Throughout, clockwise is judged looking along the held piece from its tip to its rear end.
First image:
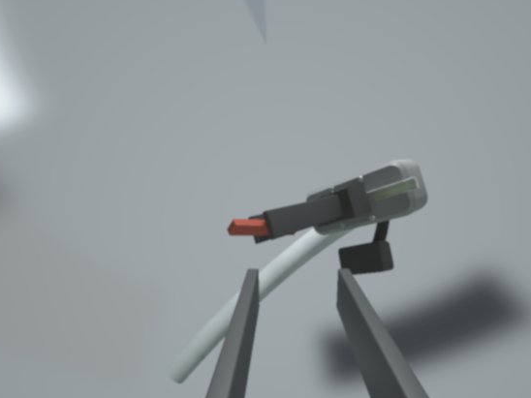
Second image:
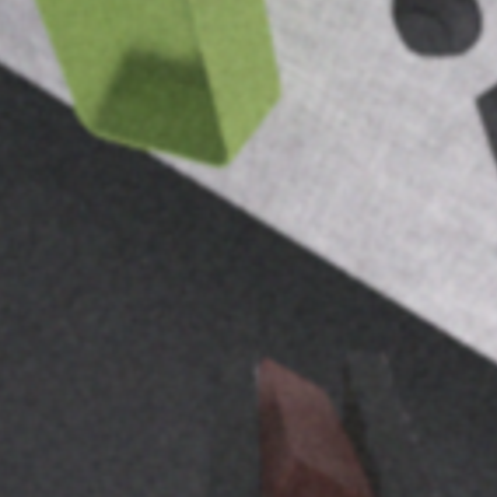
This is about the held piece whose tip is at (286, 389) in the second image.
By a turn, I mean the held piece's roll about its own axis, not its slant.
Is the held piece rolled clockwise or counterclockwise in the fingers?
Counterclockwise

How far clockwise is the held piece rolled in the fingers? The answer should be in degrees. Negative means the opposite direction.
-30
